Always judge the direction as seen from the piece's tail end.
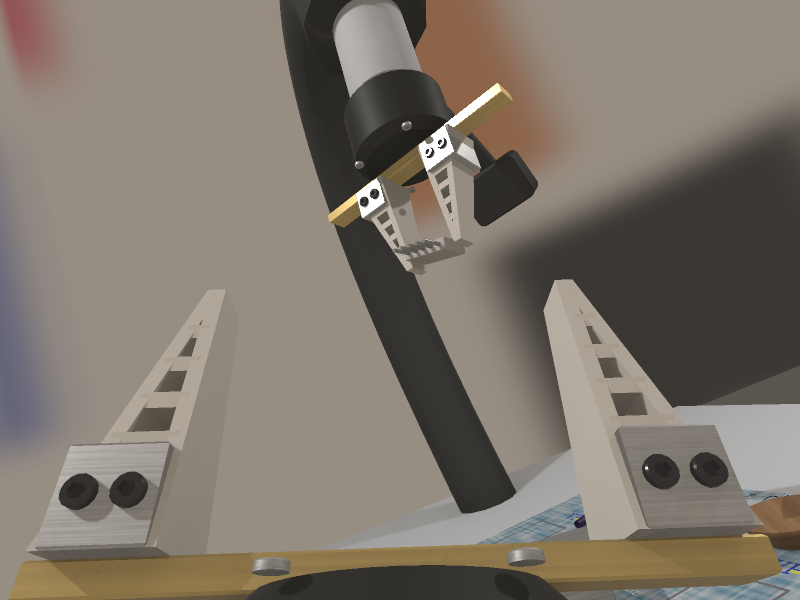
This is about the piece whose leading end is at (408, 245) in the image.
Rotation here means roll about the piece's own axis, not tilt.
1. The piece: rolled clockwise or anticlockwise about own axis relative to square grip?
anticlockwise
